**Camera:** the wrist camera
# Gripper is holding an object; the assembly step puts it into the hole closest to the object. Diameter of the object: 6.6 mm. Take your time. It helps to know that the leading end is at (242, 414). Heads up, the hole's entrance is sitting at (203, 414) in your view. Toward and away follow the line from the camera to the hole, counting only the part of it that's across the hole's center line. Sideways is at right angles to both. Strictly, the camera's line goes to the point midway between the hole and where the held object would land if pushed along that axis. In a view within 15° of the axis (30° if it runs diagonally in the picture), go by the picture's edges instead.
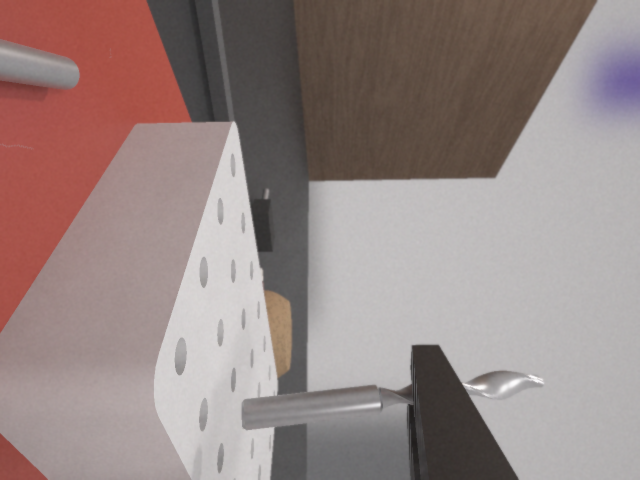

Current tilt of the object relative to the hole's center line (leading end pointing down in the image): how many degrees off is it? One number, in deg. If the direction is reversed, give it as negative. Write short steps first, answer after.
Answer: Leading end at (242, 414)
50 mm back along its center line: (457, 390)
If it were straight, that would be at (468, 413)
The difference has a component of 24.1 px up in the image
At about 4.68 px/mm, that's 24.1 / 4.68 = 5.1 mm
Its rear end leans asin(5.1 / 50) = 6° that way, so its leading end points down in the image
Answer: 6
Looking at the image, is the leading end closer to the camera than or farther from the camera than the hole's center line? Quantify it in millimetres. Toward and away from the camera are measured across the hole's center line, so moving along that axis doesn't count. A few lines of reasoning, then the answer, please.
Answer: Leading end at (242, 414), hole at (203, 414)
Gap along the axis ≈ 8.7 mm
Pushed straight in, it lands at (203, 415)
Its miss has a component of 0.1 px farther from the camera
Scale that way ≈ 1.17 px/mm
Offset = 0.1 / 1.17 = 0.1 mm
Answer: farther, 0.1 mm
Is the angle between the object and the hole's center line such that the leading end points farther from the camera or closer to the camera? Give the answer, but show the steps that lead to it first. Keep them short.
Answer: If it were straight, the object would be seen about 80° from end-on
It's seen about 86° from end-on
Its rear end leans 86 - 80 = 6° farther from the camera, so its leading end points closer to the camera
Answer: closer
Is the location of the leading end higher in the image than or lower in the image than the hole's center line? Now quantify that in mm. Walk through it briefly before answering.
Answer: Leading end at (242, 414), hole at (203, 414)
Gap along the axis ≈ 8.7 mm
Pushed straight in, it lands at (203, 415)
Its miss has a component of 0.6 px down in the image
Scale that way ≈ 4.81 px/mm
Offset = 0.6 / 4.81 = 0.1 mm
Answer: lower, 0.1 mm
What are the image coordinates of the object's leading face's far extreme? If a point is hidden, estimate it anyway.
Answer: (243, 415)
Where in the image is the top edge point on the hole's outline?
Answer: (204, 397)
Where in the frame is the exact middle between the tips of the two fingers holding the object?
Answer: (420, 377)
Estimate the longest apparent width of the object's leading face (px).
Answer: 25 px
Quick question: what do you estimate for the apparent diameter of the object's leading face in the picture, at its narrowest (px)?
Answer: 2 px
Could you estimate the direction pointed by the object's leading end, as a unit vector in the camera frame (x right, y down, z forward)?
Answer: [-0.99, 0.07, -0.11]
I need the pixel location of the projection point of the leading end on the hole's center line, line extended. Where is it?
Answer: (242, 414)
